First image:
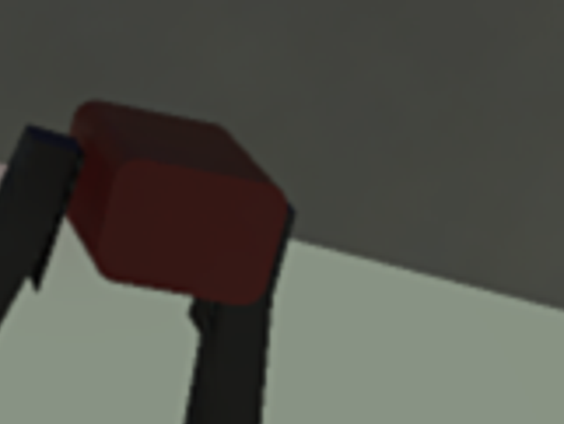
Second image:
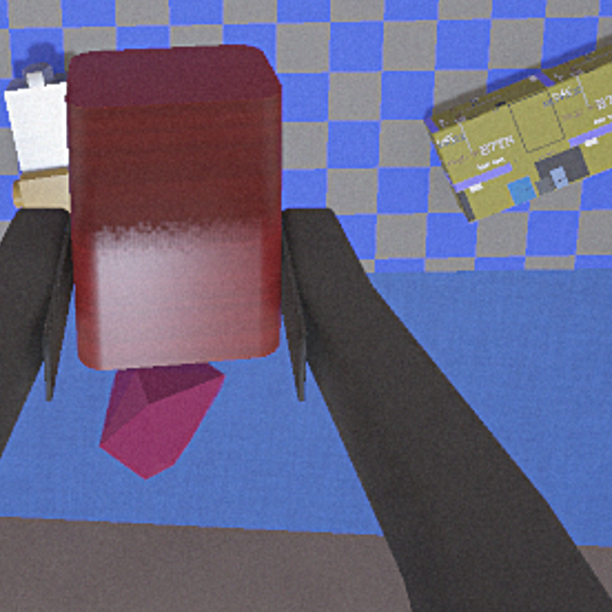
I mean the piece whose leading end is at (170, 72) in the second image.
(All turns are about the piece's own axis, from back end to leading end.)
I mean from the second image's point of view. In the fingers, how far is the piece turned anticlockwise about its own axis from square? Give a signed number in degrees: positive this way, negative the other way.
+5
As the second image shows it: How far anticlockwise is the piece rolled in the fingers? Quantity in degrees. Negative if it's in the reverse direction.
+5
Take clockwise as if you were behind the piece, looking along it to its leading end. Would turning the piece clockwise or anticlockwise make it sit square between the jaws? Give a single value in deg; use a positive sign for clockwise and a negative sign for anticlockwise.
-5
